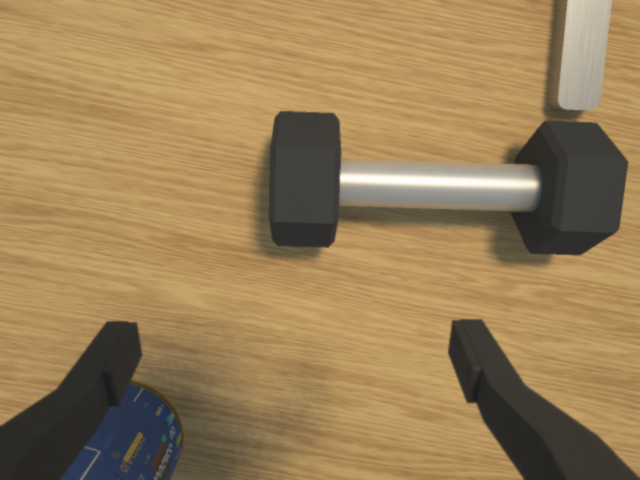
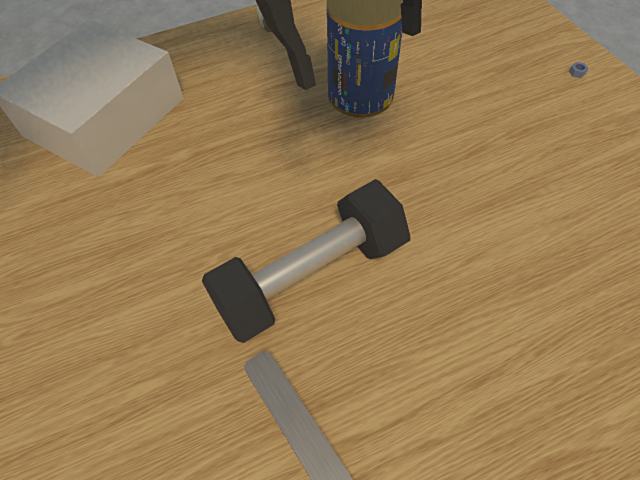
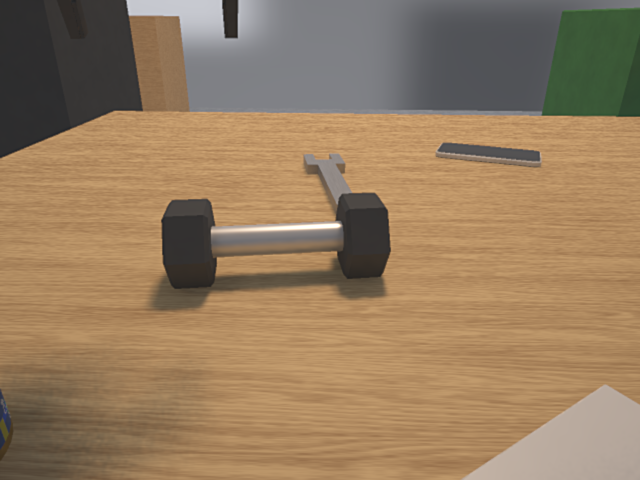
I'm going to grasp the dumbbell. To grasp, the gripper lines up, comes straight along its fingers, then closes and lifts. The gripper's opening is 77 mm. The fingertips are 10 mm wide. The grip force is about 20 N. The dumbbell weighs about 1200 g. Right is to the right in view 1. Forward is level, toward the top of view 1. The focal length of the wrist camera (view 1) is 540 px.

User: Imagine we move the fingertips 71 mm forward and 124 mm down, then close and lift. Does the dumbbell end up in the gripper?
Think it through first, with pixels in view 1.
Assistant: Open fingertips: (215, 89) and (385, 89)
Their height above the table: 52 mm
Way in: clear.
Between the pads: nothing. They close 14 mm to the side of it.
Answer: No.

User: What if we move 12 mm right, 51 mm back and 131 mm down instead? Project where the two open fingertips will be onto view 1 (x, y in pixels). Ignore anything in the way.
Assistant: (250, 341) and (403, 340)

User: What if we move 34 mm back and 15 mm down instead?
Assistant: (163, 431) and (431, 428)
